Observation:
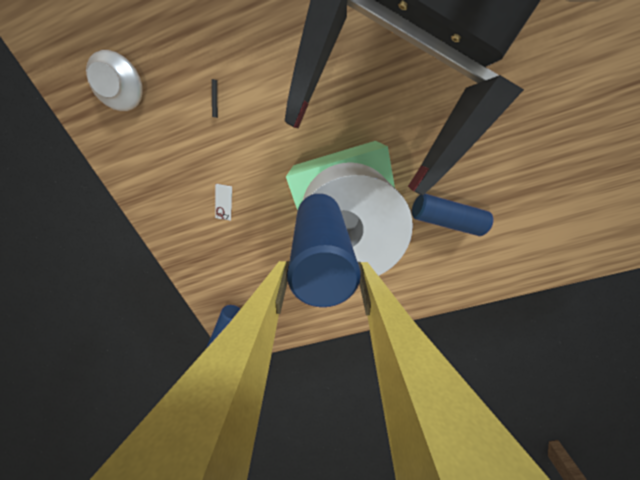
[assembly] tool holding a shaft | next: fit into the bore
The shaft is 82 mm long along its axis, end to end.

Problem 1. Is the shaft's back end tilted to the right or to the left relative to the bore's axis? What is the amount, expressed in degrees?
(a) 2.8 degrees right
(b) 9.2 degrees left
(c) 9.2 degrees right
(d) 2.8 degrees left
a
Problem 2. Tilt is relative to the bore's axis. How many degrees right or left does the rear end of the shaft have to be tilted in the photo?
2.8° left.
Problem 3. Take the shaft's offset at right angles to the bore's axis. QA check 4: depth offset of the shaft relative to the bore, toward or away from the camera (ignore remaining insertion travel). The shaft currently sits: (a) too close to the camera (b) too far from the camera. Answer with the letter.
a
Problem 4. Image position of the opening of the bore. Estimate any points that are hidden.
x=341, y=230
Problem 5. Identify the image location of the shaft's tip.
x=318, y=213
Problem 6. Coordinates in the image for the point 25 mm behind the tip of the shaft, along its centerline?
x=319, y=227
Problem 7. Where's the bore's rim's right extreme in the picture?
x=363, y=229
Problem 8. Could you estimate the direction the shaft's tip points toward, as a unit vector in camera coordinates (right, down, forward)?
[-0.03, -0.42, 0.91]
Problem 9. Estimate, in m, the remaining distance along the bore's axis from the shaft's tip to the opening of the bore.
0.008 m
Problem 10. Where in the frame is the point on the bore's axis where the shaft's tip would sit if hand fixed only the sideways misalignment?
x=342, y=235
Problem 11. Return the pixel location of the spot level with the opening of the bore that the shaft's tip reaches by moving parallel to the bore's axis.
x=319, y=209
